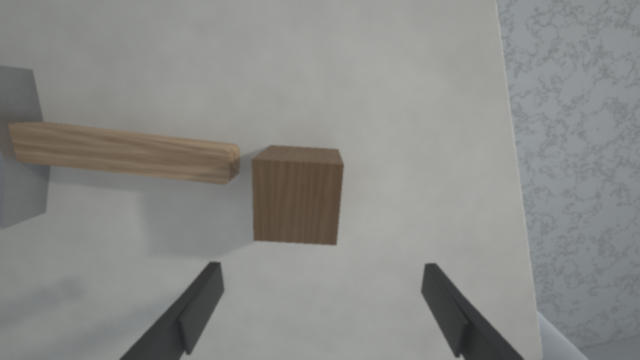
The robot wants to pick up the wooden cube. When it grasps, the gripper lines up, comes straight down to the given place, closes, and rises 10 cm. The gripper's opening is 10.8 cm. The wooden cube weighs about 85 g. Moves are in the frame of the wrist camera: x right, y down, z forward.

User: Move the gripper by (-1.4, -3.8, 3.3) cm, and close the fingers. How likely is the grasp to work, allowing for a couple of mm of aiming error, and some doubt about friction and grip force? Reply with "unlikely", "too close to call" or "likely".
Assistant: likely

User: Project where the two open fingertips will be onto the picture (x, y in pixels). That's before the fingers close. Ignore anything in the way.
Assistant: (222, 201) and (381, 202)

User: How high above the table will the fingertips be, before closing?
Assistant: 3.2 cm

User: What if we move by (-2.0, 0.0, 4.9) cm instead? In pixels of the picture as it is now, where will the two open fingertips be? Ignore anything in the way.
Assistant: (223, 250) and (367, 250)

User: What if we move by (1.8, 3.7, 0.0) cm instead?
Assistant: (255, 345) and (454, 347)
